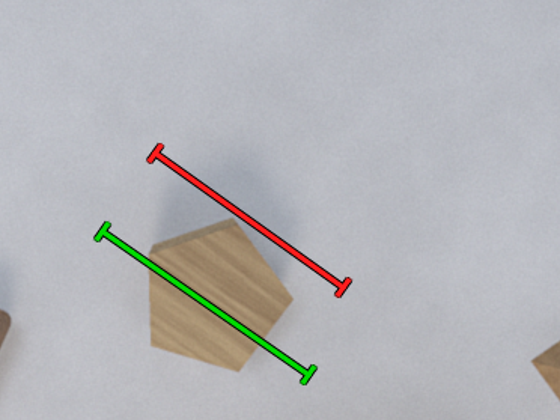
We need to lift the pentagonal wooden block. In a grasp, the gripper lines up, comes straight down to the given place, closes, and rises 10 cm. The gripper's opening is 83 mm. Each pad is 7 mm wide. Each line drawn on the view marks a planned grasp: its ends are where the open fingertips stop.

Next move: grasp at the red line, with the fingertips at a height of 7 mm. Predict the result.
A finger catches its edge, and pushes it aside.
